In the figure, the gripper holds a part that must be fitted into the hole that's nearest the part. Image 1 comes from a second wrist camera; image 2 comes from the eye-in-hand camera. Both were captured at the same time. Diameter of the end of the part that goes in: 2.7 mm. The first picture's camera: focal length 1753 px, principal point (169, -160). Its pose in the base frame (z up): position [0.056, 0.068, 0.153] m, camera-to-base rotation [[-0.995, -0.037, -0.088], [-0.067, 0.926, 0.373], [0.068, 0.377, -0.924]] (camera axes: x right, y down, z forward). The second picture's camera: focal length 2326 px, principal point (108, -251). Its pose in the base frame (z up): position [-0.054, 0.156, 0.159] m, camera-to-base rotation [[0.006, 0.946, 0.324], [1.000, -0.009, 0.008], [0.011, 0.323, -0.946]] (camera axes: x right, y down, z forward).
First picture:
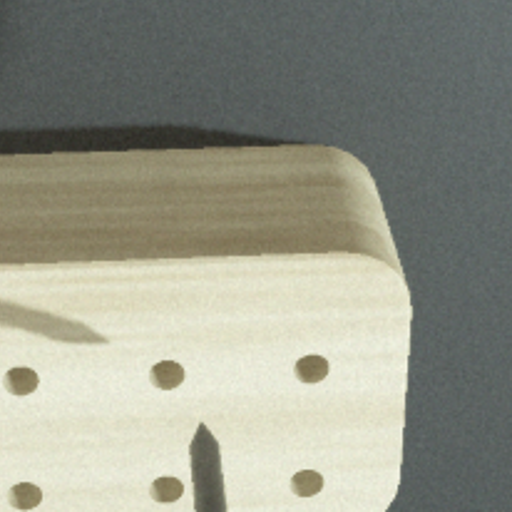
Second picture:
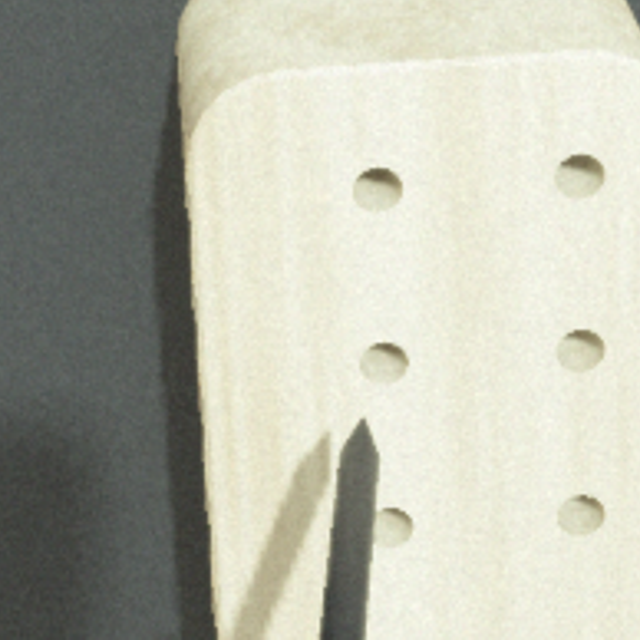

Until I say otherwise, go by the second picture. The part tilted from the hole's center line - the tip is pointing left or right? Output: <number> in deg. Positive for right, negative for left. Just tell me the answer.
10
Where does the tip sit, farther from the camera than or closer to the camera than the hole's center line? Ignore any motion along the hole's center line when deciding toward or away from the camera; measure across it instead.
Closer
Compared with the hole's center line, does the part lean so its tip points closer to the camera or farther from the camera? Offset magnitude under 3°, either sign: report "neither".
neither
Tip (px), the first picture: (201, 423)
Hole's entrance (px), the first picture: (166, 375)
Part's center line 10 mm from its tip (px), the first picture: (208, 487)
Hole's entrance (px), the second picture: (383, 363)
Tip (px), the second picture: (363, 419)
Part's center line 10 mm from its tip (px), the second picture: (353, 519)
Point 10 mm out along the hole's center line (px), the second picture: (402, 450)
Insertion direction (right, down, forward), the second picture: [-0.01, -0.32, 0.95]
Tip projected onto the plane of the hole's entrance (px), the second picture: (347, 336)
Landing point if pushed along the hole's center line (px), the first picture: (192, 352)
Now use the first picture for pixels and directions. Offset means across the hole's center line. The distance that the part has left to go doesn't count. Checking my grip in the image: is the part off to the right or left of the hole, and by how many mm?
Right, 2.7 mm
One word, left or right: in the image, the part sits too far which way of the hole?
right
